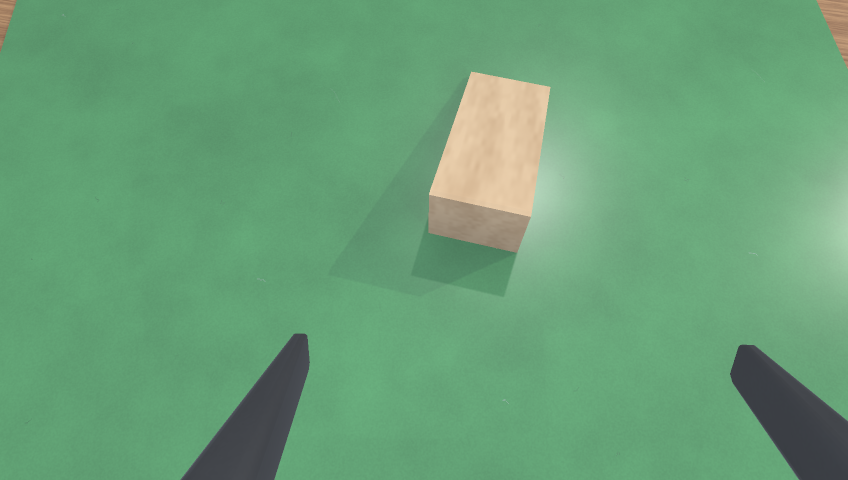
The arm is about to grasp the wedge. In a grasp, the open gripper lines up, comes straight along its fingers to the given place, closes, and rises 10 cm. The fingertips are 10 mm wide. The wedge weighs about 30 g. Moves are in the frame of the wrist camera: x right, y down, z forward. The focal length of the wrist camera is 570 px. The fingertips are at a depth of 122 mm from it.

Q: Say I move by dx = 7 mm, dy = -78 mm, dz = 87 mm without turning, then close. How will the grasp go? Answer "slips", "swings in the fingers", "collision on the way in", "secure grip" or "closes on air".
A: closes on air

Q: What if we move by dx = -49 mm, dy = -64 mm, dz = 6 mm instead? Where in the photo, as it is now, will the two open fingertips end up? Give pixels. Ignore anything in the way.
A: (95, 63) and (499, 70)

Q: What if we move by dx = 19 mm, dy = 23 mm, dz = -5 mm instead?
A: (394, 466) and (838, 478)

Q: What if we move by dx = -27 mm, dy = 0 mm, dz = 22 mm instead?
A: (219, 332) and (577, 341)

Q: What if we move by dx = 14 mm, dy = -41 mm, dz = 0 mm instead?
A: (373, 158) and (799, 168)

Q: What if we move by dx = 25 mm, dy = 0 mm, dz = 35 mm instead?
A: (425, 325) and (757, 333)

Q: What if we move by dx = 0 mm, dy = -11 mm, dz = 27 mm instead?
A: (329, 286) and (676, 295)

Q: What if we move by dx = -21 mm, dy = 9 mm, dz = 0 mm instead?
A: (209, 392) and (633, 403)
